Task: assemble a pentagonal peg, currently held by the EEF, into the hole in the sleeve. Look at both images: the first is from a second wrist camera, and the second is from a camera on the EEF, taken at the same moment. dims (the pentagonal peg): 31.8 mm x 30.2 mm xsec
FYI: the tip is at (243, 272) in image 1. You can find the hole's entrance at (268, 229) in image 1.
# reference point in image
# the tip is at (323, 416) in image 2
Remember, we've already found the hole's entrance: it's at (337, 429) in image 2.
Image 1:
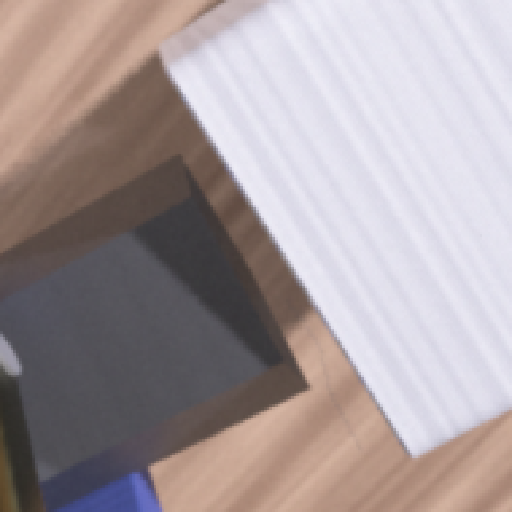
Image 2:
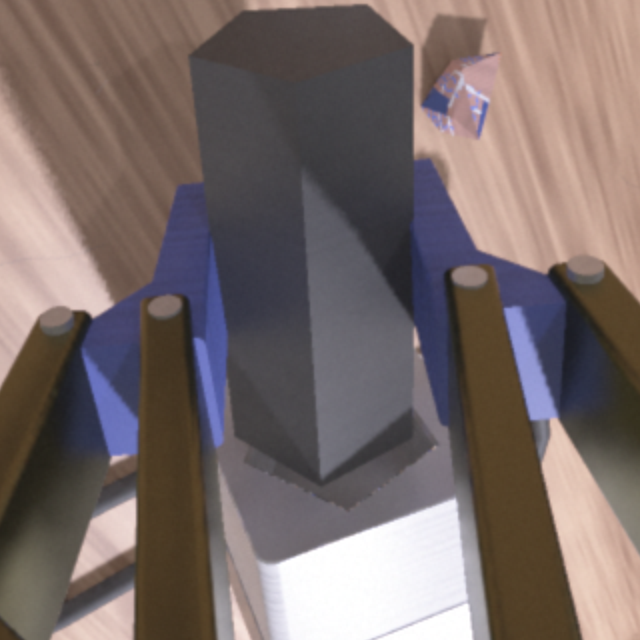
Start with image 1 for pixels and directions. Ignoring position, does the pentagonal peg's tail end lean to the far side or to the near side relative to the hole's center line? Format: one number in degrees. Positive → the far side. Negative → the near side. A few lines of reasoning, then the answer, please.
Tip at (243, 272)
20 mm back along its center line: (89, 352)
If it were straight, that would be at (93, 358)
The difference has a component of 0.3 px to the far side
At about 1.51 px/mm, that's 0.3 / 1.51 = 0.2 mm
Its tail end leans asin(0.2 / 20) = 1° that way, so its tip points to the near side
So: +1
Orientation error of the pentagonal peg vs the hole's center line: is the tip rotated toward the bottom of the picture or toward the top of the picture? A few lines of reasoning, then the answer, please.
Tip at (243, 272)
20 mm back along its center line: (89, 352)
If it were straight, that would be at (93, 358)
The difference has a component of 7.7 px toward the top of the picture
At about 8.46 px/mm, that's 7.7 / 8.46 = 0.9 mm
Its tail end leans asin(0.9 / 20) = 3° that way, so its tip points toward the bottom of the picture
So: down
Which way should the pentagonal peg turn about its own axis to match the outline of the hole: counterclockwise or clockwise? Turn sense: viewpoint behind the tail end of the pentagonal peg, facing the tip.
counterclockwise
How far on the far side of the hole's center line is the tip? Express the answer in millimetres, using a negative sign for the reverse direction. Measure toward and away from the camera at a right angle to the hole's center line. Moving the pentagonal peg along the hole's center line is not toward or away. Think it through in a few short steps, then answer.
Image 1: tip at (243, 272), hole at (268, 229)
Image 2: tip at (323, 416), hole at (337, 429)
Let g be the gap along the axis, d the offset away from image 1's camera, and s the offset downward in image 1
s ≈ 2.7 mm
In image 1 it looks 4.9 mm out along the axis: 1.0 g - 0.01 d = 4.9
In image 2 it looks 2.5 mm out along the axis: 0.7 g + 0.61 d - 0.39 s = 2.5
Solving: g = 4.9 mm, d = 0.2 mm
So: +0.2
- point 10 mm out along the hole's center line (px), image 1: (190, 274)
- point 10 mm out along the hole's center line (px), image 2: (334, 390)
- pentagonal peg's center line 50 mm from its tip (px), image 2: (309, 177)
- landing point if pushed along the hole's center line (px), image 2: (325, 435)
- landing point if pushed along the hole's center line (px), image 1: (281, 249)
